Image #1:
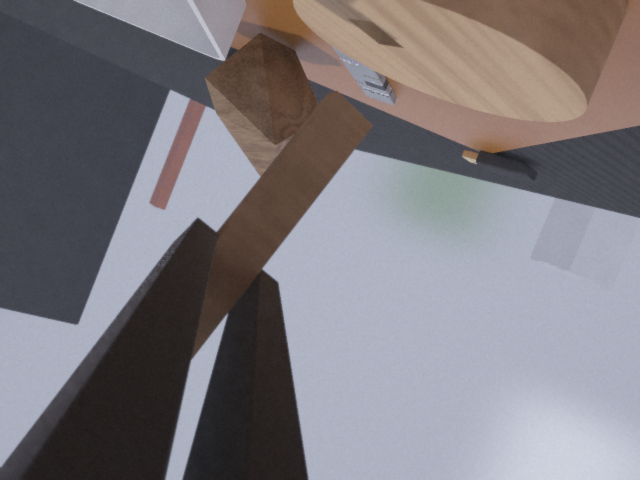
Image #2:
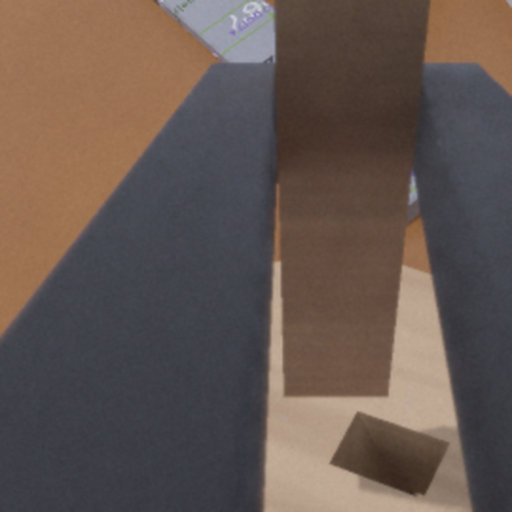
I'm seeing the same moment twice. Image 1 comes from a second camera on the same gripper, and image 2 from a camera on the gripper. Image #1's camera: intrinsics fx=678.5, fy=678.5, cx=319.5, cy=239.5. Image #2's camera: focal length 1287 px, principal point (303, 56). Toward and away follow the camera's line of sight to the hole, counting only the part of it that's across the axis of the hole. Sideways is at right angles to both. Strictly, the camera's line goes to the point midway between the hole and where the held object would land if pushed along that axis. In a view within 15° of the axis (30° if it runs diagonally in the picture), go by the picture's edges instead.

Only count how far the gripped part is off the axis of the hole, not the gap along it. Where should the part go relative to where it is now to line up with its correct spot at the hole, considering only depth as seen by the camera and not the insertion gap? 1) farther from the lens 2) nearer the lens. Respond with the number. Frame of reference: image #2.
2
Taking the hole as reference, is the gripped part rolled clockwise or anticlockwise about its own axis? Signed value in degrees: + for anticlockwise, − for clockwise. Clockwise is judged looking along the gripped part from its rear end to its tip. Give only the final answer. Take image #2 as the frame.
29.1
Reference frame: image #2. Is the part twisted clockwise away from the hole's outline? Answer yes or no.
No
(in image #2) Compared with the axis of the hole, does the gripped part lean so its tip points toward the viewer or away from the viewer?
Away
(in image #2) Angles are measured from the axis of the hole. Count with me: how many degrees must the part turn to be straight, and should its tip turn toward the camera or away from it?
13.3 degrees, toward the camera.
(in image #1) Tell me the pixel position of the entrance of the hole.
(375, 33)
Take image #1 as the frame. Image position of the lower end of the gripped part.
(349, 109)
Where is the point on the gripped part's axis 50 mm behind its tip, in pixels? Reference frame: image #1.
(230, 261)
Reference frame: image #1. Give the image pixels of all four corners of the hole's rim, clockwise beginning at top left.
(346, 18), (372, 21), (404, 48), (379, 44)
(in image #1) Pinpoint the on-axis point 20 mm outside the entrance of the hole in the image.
(346, 106)
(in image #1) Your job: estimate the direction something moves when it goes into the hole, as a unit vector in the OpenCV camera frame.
[0.38, -0.93, -0.04]
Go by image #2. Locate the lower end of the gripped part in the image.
(335, 372)
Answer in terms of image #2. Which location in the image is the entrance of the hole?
(388, 453)
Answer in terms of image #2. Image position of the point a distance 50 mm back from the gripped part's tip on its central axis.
(344, 131)
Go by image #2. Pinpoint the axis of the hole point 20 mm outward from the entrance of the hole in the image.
(346, 374)
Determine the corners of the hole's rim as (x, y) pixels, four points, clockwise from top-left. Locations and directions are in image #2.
(357, 410), (450, 442), (423, 499), (328, 464)
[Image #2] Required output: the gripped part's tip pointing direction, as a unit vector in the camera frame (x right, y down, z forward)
[0.00, 0.66, 0.75]
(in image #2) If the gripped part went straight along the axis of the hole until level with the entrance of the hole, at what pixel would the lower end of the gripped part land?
(379, 452)
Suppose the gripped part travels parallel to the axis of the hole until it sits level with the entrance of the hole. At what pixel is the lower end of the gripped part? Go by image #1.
(379, 36)
